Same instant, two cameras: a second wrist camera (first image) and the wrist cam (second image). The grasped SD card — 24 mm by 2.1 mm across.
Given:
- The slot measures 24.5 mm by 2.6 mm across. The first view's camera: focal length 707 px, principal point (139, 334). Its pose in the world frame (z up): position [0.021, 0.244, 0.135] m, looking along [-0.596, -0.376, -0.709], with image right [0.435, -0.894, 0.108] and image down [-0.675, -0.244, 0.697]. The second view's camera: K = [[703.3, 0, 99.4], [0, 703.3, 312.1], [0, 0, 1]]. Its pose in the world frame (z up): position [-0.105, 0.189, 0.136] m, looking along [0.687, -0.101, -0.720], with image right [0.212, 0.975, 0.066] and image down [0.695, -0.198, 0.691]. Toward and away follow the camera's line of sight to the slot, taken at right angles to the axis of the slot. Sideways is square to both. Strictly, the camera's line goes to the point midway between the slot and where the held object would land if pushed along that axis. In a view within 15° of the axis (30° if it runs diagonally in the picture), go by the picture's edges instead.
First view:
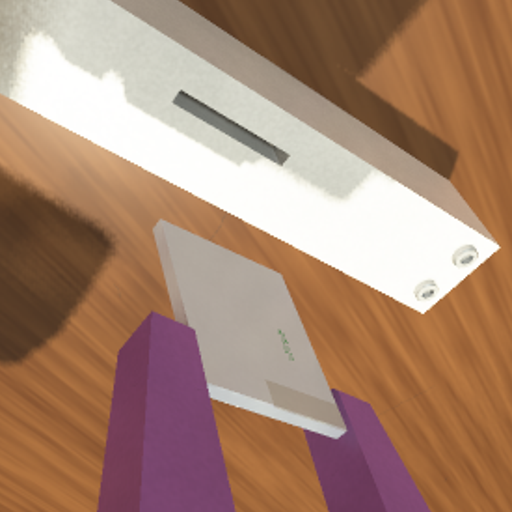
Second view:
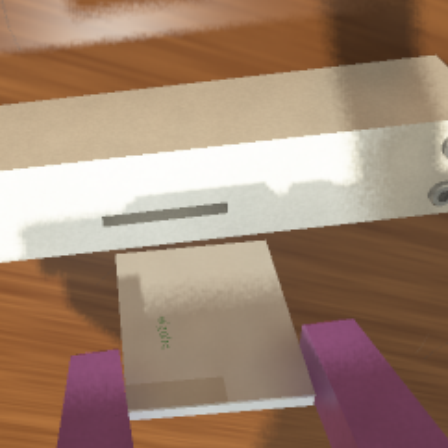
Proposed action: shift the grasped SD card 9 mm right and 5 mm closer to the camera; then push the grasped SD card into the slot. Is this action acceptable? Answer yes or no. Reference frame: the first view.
Yes. It's already straight, so go ahead.
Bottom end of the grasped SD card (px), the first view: (219, 251)
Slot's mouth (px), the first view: (233, 129)
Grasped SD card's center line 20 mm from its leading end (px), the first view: (251, 344)
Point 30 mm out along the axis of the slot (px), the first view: (276, 233)
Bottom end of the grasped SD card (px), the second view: (190, 251)
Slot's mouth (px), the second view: (164, 214)
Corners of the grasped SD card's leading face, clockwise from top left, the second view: (115, 253), (265, 239), (264, 249), (116, 263)
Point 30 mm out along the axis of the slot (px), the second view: (189, 322)
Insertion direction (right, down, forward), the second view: [-0.07, -0.69, 0.72]
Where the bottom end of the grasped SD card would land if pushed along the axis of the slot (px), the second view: (169, 171)
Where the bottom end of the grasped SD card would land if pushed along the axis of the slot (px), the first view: (194, 170)
